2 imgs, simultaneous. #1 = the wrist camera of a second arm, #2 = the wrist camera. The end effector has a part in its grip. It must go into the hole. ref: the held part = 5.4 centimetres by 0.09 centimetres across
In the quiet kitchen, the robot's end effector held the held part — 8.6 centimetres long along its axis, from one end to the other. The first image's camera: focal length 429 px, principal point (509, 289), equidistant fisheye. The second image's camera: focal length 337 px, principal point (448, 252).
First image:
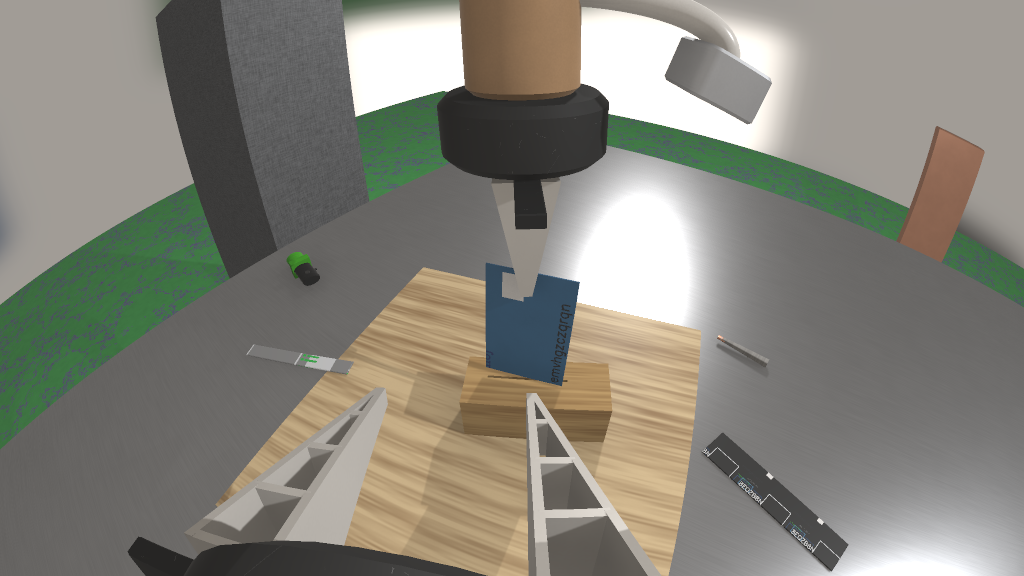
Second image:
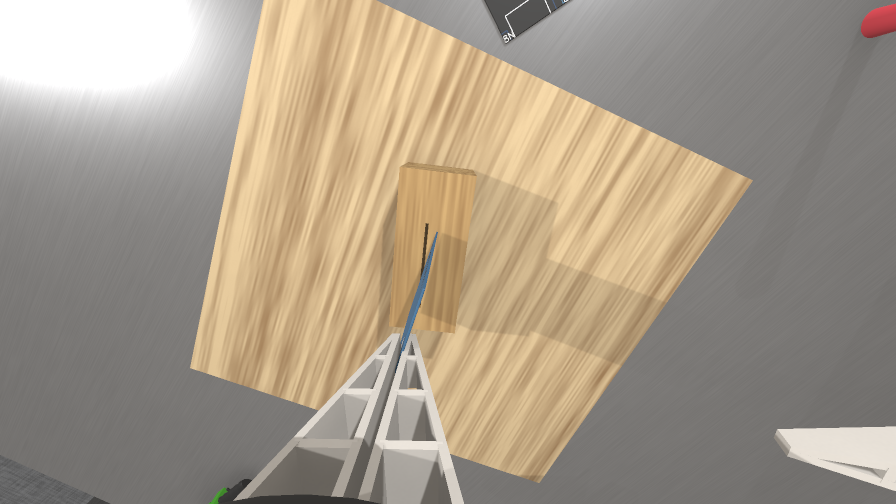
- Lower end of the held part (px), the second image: (423, 273)
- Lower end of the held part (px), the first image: (523, 376)
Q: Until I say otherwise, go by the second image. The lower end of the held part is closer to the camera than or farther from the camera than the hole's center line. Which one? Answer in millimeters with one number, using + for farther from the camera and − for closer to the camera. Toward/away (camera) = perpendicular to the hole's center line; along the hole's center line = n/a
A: 2.6
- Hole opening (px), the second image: (422, 267)
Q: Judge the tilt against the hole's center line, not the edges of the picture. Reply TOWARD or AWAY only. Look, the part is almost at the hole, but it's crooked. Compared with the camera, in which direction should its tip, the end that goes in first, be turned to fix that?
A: TOWARD
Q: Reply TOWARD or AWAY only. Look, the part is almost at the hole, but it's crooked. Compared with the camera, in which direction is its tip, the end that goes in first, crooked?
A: AWAY
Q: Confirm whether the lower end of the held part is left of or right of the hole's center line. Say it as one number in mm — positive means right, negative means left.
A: 1.0
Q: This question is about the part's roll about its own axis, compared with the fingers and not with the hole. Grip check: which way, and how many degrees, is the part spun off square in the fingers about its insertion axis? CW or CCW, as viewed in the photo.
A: CW 18°
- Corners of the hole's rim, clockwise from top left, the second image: (425, 223), (428, 224), (420, 307), (417, 307)
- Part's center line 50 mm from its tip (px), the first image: (528, 321)
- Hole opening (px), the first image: (527, 378)
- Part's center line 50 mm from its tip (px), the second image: (413, 310)
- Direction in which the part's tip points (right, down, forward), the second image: [0.02, -0.28, 0.96]
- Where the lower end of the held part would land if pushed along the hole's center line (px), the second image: (423, 271)
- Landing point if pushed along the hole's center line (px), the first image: (523, 379)
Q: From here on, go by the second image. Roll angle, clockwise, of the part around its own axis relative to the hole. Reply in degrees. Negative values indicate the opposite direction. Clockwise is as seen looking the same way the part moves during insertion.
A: 12
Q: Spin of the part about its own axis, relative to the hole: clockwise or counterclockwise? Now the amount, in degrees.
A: Clockwise, 12°
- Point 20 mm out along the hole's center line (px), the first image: (527, 358)
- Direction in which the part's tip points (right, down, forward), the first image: [-0.03, 0.80, 0.60]
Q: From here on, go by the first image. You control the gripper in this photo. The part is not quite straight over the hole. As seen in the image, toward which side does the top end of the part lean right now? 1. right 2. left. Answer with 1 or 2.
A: 1
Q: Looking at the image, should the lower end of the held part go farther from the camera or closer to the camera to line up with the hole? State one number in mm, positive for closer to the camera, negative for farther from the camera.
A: -0.5
